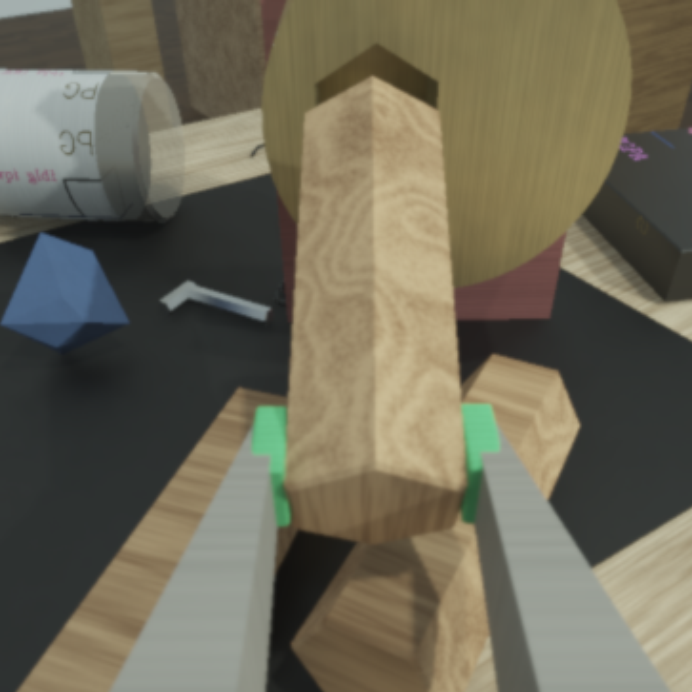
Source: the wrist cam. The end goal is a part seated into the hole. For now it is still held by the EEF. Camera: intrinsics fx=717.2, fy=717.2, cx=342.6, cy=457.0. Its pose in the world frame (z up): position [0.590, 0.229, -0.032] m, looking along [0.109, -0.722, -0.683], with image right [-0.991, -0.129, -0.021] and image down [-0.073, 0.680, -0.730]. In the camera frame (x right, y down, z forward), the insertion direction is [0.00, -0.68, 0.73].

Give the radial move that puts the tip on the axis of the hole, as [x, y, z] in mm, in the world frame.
[-1.5, -0.2, 0.0]

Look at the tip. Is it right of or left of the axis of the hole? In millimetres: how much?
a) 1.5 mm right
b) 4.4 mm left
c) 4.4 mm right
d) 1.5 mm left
d

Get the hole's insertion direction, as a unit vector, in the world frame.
[0.12, -0.99, 0.00]

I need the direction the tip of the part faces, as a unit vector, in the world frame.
[0.10, -0.94, 0.33]

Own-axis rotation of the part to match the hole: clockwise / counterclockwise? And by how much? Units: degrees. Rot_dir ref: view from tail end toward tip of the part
0 deg

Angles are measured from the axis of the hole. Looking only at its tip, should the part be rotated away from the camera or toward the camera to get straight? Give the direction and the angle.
Away from the camera, 19°

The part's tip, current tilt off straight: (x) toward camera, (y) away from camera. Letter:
x

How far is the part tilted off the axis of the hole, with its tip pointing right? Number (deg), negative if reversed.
3

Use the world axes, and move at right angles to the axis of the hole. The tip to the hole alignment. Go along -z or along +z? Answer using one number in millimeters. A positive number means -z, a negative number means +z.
0.0
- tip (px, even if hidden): (371, 142)
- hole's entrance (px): (375, 121)
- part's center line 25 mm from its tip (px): (372, 215)
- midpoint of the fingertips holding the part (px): (373, 433)
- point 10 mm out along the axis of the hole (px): (376, 134)
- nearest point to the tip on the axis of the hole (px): (377, 142)
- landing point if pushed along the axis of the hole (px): (370, 121)
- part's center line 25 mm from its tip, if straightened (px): (374, 182)
